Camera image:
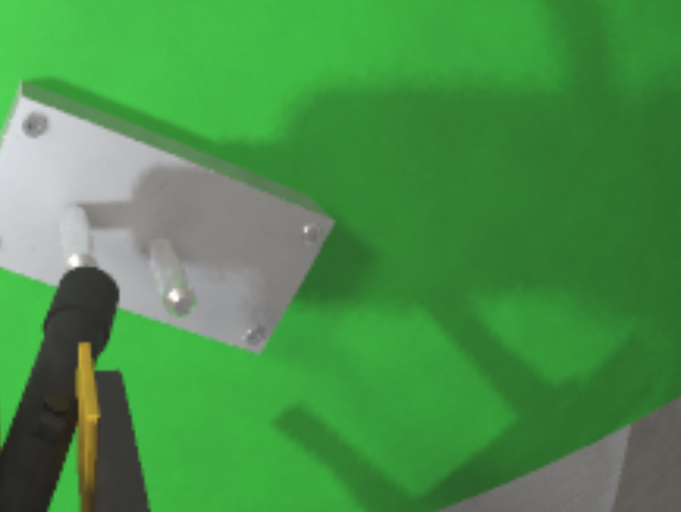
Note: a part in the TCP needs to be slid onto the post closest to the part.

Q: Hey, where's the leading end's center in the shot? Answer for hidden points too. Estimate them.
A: [89, 292]

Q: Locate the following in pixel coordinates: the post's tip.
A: [82, 271]

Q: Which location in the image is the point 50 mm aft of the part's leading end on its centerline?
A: [24, 480]

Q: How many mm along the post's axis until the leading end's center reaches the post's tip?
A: 13.9 mm

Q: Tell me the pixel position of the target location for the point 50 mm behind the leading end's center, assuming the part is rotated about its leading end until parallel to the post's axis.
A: [117, 466]

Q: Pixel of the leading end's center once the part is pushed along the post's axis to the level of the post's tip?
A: [83, 261]

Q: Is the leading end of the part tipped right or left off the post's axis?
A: right

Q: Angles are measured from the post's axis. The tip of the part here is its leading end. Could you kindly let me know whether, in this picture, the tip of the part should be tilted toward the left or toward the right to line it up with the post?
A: The tip should be tilted toward the left.

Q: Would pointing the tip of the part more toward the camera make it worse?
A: Yes

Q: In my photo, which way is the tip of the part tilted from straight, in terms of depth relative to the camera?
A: Toward the camera

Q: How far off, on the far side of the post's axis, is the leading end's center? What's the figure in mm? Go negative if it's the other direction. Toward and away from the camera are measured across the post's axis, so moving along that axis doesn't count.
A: -2.4

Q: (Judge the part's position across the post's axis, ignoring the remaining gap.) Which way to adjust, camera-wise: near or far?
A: Far.
